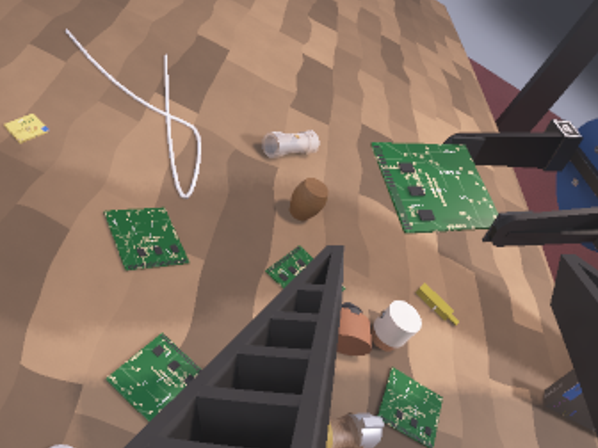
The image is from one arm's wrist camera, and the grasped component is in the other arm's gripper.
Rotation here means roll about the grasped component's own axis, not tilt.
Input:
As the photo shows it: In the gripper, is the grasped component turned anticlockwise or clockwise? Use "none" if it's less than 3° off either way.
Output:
clockwise
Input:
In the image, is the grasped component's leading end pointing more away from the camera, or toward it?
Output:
toward
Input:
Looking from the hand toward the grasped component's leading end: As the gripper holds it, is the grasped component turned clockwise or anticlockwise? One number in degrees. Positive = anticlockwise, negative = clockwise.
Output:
7
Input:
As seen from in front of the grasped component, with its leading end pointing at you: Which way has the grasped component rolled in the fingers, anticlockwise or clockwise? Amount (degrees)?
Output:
clockwise, 7°
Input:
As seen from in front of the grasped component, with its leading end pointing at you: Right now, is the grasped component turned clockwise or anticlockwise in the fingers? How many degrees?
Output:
clockwise, 7°
